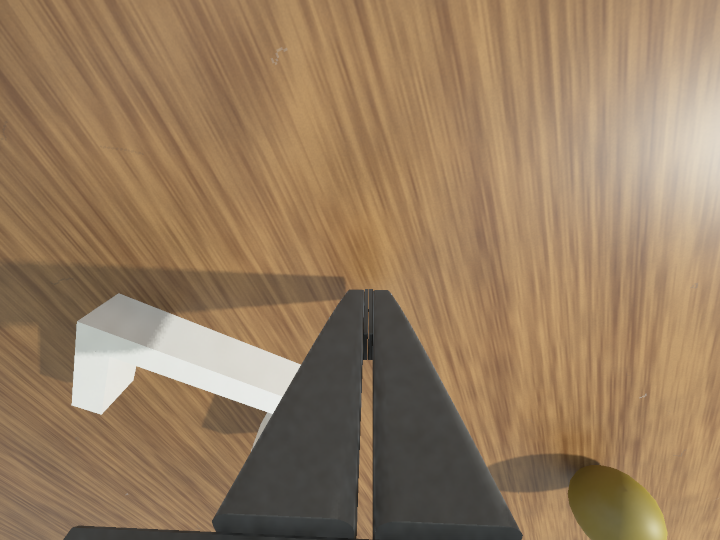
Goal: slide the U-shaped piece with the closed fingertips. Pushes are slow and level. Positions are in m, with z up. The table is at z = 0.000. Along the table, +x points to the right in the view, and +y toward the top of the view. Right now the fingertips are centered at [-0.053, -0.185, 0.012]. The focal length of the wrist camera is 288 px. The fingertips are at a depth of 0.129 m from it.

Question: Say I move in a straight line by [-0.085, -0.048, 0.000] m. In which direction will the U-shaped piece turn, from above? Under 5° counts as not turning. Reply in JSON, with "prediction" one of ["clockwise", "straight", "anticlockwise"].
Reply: {"prediction": "straight"}
